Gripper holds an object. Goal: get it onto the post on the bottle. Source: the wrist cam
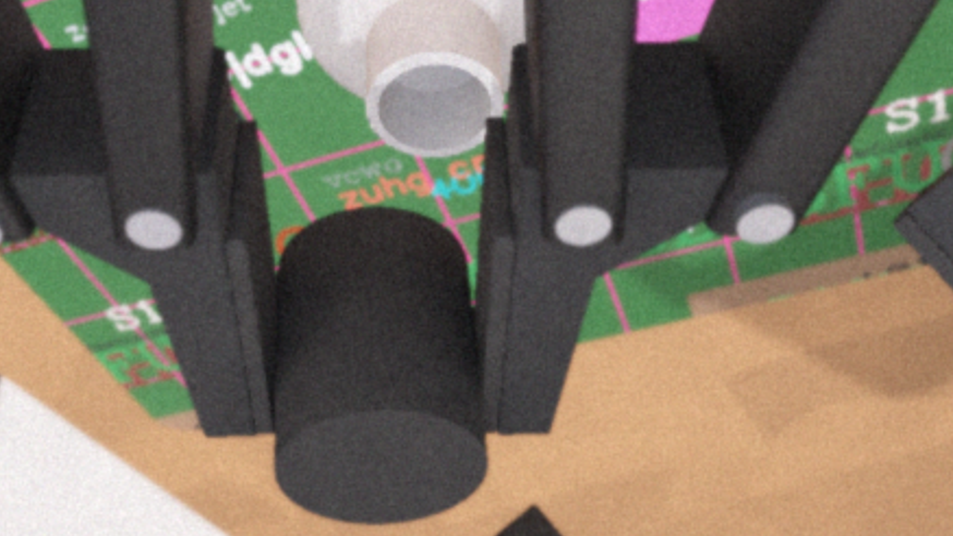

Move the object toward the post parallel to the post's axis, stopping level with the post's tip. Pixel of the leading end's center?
(374, 123)

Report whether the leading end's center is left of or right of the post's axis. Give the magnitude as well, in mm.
left, 7.6 mm

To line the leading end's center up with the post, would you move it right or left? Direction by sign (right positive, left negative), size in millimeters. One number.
+7.6

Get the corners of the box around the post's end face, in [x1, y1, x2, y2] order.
[365, 53, 503, 159]

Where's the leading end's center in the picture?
(372, 270)

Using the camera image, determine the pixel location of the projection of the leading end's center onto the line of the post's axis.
(439, 256)

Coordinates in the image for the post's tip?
(434, 108)

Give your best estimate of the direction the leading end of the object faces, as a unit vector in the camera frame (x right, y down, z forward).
[-0.04, -0.79, 0.61]

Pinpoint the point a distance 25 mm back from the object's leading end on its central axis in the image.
(380, 454)

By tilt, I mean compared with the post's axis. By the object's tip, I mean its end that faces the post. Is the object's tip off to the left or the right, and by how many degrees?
The left, 2.2°

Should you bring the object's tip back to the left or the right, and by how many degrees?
The right, 2.2°

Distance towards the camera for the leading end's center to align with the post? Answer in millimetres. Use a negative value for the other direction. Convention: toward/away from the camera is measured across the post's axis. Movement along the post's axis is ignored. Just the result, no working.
+2.3

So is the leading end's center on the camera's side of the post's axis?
no
